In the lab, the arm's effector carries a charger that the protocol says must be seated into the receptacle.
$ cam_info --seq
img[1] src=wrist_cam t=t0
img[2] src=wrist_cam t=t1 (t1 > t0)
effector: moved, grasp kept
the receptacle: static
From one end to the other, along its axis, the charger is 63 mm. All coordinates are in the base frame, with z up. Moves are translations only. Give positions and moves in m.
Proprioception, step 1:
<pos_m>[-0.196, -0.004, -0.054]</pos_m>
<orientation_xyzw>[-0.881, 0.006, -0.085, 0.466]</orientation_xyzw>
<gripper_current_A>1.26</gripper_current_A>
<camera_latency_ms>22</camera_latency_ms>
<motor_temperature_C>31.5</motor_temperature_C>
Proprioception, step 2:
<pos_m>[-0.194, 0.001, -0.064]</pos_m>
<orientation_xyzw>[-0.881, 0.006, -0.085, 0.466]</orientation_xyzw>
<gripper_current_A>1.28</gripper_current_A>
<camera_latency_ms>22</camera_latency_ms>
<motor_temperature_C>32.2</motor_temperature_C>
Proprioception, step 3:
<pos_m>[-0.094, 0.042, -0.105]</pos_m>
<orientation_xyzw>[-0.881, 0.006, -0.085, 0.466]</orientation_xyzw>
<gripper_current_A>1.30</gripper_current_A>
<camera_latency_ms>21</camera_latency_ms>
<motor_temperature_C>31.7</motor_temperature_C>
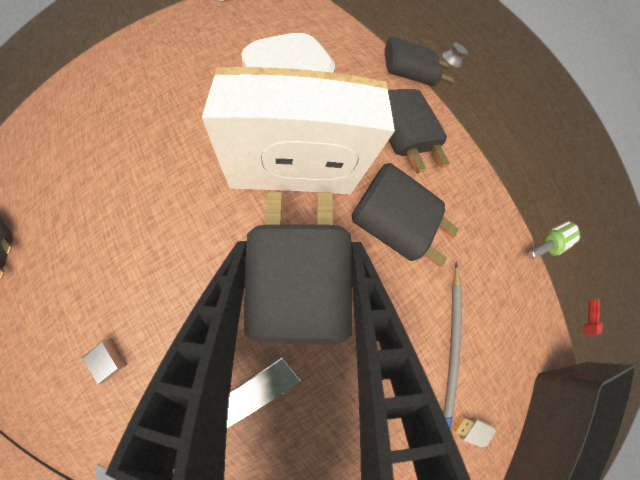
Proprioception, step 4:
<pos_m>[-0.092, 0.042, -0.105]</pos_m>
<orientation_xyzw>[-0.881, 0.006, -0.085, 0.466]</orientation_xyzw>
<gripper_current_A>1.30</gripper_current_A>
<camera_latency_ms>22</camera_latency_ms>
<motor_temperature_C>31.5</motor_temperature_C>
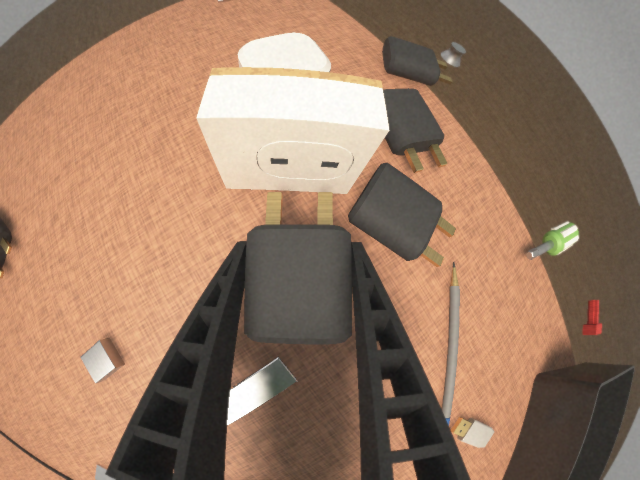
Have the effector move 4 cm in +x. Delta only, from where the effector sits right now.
[0.040, 0.000, 0.000]
